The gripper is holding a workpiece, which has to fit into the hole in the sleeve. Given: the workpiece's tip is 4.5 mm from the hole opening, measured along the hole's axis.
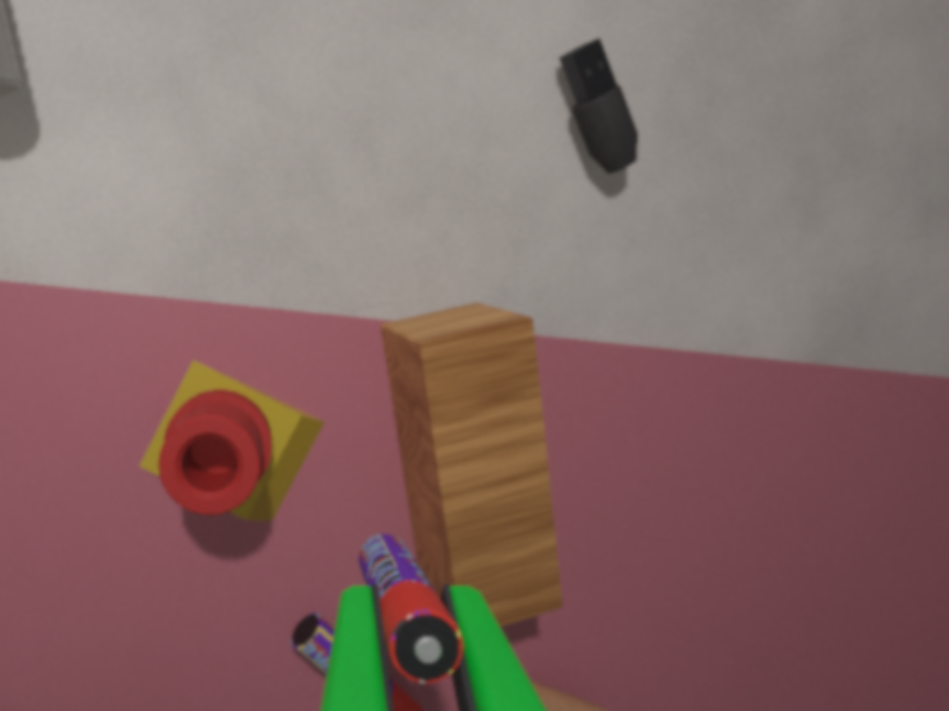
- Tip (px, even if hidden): (384, 559)
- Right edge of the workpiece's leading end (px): (408, 558)
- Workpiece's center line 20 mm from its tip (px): (399, 591)
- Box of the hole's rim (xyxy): [180, 438, 237, 493]
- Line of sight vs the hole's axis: 15.8°
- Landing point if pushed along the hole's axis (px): (381, 550)
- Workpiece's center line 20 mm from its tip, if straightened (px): (399, 602)
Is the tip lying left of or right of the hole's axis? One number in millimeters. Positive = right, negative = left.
+35.4
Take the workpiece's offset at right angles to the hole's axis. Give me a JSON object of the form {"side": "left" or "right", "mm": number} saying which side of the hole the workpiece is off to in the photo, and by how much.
{"side": "right", "mm": 35.4}
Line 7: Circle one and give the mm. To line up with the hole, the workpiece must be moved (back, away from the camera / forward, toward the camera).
Forward, toward the camera, 19.6 mm
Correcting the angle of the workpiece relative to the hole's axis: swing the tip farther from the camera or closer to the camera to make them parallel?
Closer
